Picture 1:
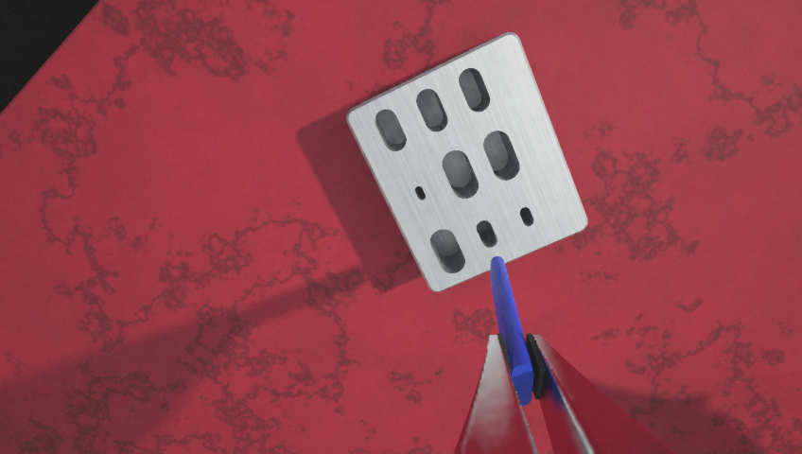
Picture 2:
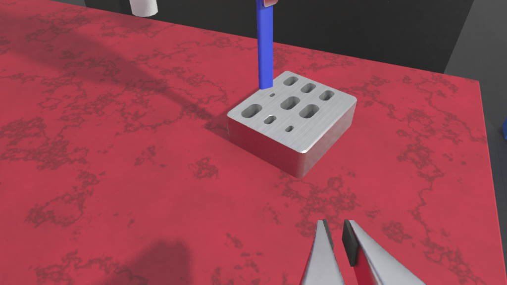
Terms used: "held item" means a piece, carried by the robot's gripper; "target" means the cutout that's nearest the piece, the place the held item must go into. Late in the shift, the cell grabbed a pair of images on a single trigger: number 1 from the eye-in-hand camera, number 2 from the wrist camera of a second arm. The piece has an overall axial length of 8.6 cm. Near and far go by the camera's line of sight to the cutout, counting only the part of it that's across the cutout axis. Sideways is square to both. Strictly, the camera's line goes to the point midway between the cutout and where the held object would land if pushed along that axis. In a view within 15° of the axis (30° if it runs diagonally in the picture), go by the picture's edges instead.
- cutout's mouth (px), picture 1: (486, 234)
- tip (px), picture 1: (497, 270)
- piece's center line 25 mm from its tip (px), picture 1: (502, 293)
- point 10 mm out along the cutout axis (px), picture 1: (490, 240)
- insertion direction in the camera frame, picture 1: [0.00, -0.29, 0.96]
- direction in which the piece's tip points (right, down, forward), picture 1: [0.11, -0.28, 0.95]
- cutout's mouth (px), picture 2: (270, 119)
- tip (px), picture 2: (265, 86)
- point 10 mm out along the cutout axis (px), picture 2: (270, 110)
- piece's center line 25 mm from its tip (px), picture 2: (265, 59)
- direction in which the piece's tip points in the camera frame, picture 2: [0.04, 0.81, 0.59]
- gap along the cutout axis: 35.9 mm
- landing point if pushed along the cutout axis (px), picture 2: (264, 120)
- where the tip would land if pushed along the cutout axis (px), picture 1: (483, 243)
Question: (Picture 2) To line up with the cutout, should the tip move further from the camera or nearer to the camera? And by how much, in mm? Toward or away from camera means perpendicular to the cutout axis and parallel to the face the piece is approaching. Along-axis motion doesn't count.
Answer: 1.3 mm further
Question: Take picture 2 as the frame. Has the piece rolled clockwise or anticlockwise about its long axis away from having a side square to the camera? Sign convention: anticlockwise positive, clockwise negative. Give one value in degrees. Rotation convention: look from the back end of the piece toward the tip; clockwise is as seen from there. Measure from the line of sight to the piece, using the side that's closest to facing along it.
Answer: 28
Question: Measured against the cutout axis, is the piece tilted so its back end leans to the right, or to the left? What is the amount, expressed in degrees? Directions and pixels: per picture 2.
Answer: 3° left
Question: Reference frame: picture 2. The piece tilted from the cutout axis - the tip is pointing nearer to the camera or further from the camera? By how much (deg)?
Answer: 6° nearer
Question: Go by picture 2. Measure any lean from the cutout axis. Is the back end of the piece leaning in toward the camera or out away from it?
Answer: away
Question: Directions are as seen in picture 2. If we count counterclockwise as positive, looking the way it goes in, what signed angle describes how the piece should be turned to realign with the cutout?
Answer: 25°
